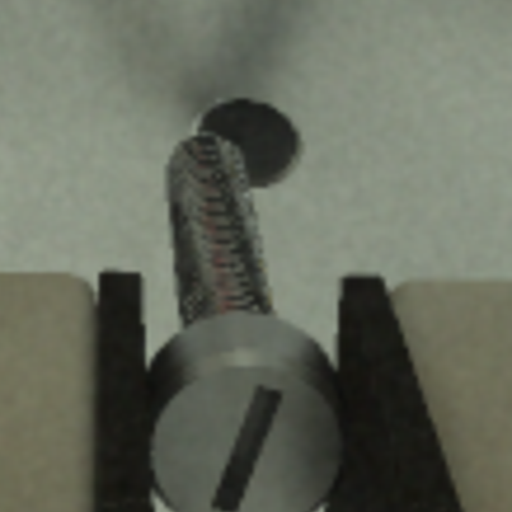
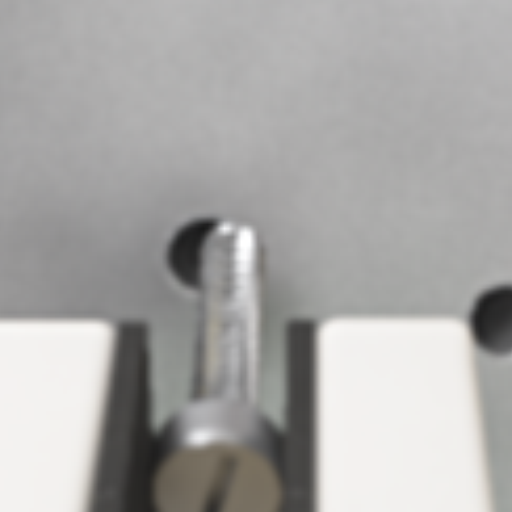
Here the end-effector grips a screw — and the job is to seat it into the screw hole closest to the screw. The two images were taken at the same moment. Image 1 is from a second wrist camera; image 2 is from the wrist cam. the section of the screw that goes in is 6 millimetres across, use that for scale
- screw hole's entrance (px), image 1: (245, 143)
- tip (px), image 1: (205, 169)
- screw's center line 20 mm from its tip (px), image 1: (221, 281)
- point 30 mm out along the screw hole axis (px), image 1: (182, 428)
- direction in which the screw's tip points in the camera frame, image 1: [0.00, -0.34, 0.94]
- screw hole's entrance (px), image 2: (204, 256)
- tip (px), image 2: (234, 249)
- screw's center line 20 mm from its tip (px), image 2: (227, 354)
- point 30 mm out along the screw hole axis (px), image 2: (252, 323)
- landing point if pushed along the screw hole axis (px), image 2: (230, 245)
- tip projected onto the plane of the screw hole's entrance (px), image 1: (210, 149)
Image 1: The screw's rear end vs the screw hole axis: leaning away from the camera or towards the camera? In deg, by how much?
18.3° towards
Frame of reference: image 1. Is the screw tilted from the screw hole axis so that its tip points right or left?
left
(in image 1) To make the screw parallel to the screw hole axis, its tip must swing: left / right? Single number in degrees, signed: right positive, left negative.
8.1
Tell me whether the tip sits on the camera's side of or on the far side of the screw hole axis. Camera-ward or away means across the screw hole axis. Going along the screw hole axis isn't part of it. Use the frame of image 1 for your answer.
far side
